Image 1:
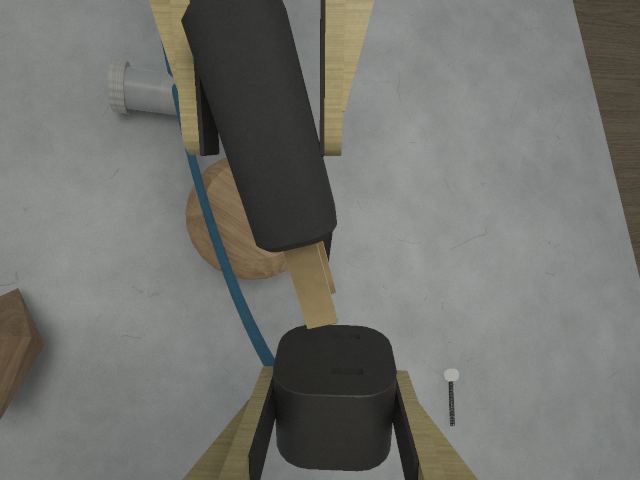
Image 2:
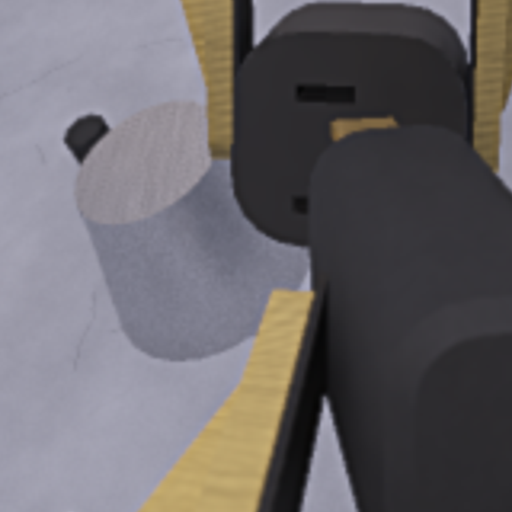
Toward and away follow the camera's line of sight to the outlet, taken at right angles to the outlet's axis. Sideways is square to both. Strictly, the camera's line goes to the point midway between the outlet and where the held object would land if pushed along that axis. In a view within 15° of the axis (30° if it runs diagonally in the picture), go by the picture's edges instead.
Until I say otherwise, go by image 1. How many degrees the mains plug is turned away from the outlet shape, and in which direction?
2.3° counterclockwise
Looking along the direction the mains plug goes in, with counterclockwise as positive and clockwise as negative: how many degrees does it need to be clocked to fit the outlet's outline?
-2.3°
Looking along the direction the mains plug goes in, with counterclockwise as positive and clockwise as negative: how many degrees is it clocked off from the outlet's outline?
2.3°
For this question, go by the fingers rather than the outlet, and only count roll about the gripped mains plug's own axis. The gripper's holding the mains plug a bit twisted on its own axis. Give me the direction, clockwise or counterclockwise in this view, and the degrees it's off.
Counterclockwise, 2.4°
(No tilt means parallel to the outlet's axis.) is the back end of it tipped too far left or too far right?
left
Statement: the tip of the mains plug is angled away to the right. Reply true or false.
true
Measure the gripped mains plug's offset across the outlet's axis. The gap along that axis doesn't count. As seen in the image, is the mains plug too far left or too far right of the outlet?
Too far left
